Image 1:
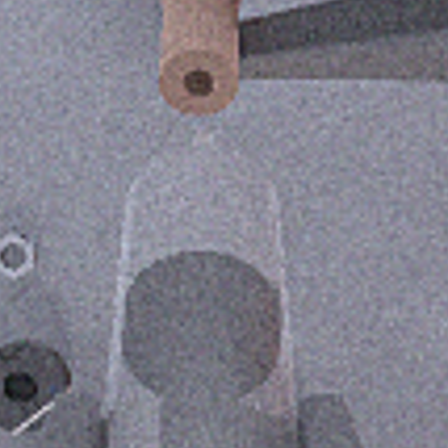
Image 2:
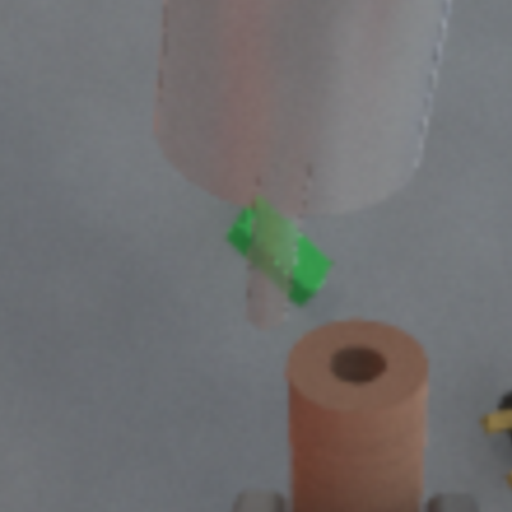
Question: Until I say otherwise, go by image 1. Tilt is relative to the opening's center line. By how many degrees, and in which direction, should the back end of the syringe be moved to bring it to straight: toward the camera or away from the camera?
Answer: 8°, away from the camera

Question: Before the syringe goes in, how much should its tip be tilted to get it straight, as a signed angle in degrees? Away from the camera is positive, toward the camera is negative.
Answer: -8°

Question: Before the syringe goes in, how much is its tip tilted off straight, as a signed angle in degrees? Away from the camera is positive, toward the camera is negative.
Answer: +8°

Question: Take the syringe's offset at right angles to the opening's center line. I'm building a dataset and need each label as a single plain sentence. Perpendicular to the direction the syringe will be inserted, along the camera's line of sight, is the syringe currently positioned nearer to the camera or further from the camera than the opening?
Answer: It is positioned further from the camera.
